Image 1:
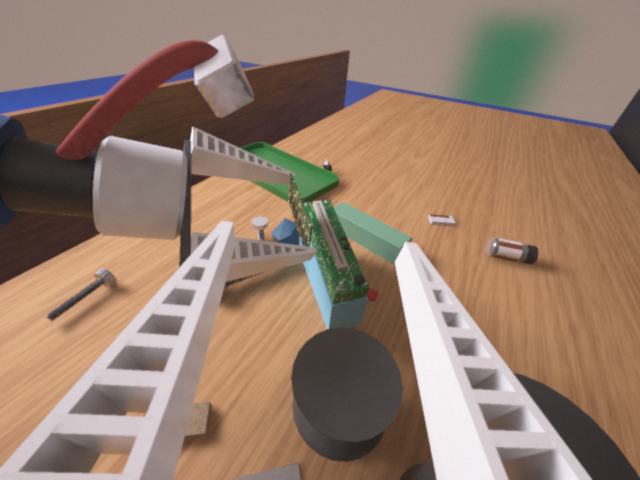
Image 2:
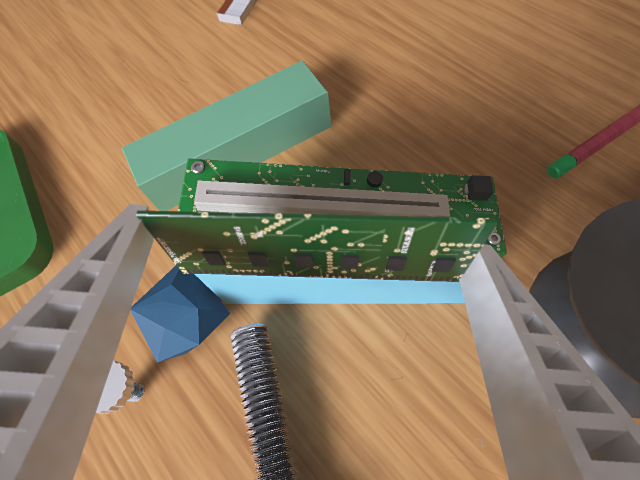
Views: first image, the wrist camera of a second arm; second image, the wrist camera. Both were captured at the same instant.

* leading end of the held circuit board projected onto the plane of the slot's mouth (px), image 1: (296, 233)
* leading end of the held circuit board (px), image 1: (297, 227)
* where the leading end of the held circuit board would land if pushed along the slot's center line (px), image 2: (315, 286)
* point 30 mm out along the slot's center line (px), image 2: (331, 152)
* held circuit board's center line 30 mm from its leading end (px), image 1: (299, 204)

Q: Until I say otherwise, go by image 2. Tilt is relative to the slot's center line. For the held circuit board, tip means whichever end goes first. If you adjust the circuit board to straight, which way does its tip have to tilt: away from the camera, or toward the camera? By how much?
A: Away from the camera, 2 degrees

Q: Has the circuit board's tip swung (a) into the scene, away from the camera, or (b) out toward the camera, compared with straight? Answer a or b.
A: b
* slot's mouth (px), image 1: (329, 230)
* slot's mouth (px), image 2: (324, 198)

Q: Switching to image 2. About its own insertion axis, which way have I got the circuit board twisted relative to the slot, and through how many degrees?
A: Clockwise, through 2 degrees.

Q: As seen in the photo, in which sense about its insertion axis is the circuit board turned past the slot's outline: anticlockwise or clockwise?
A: clockwise
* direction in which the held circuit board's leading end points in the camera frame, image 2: [0.05, 0.48, 0.88]

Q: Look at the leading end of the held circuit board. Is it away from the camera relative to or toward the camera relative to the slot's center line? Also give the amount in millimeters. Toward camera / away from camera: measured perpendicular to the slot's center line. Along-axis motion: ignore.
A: toward, 36.7 mm

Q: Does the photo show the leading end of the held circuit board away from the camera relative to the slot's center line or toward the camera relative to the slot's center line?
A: toward
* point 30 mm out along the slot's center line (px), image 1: (333, 211)
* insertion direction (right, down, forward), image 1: [-0.10, 0.65, 0.76]
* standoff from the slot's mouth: 11.1 mm
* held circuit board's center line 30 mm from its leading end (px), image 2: (313, 232)

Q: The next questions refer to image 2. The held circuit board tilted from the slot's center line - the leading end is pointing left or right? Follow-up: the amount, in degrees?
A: right, 7°

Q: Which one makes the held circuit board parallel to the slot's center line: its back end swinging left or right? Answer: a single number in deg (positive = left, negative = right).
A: -7
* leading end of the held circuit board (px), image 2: (317, 275)

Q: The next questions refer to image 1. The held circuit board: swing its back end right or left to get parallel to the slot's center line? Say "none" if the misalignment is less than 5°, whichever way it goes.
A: none
